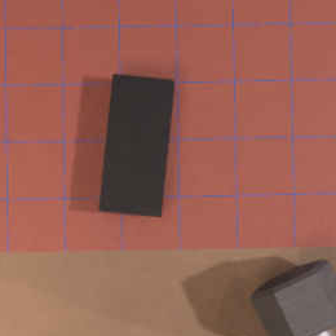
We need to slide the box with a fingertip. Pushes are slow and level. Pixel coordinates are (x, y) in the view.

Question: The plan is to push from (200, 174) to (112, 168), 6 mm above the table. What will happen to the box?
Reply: It slides, and turns clockwise by about 50° (seen from above).
